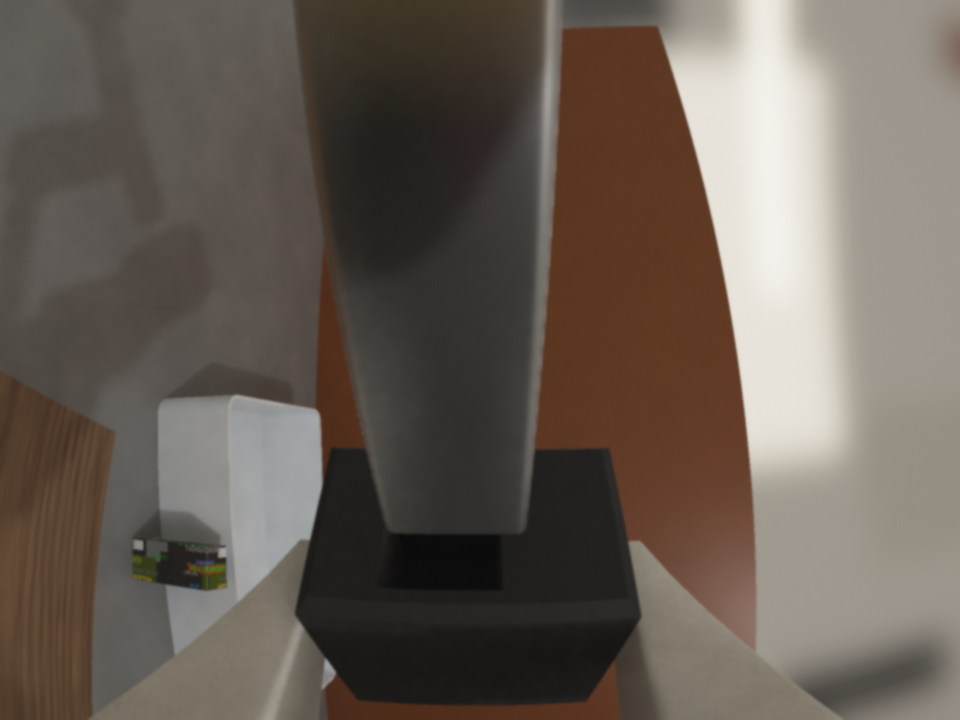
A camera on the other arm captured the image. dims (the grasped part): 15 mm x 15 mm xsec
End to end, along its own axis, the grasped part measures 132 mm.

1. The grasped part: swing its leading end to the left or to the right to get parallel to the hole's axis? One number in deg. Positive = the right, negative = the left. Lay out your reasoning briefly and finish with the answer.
Leading end at (457, 478)
30 mm back along its center line: (443, 232)
If it were straight, that would be at (446, 234)
The difference has a component of 2.7 px to the left
At about 12.91 px/mm, that's 2.7 / 12.91 = 0.2 mm
Its back end leans asin(0.2 / 30) = 0° that way
=> 0
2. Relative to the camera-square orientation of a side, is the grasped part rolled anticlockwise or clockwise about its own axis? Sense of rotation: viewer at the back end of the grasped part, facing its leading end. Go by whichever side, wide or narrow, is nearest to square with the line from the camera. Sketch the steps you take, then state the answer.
Across its leading end, its midline runs from (391, 477) to (523, 477)
Square to the camera, that would run from (391, 481) to (523, 473)
So it's rolled about 5° clockwise
=> Clockwise
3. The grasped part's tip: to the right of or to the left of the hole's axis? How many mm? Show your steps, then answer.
Leading end at (457, 478), hole at (441, 537)
Gap along the axis ≈ 12.5 mm
Pushed straight in, it lands at (460, 536)
Its miss has a component of 18.5 px to the right
Scale that way ≈ 7.67 px/mm
Offset = 18.5 / 7.67 = 2.4 mm
=> 2.4 mm right
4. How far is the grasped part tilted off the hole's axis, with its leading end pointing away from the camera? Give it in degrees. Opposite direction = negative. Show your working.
If it were straight, the grasped part would be seen about 38° from end-on
It's seen about 38° from end-on
Its back end leans 38 - 38 = 0°
=> 0
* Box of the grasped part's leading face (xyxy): [383, 429, 527, 533]
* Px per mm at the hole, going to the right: 7.7
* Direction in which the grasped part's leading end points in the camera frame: [0.01, 0.77, 0.63]
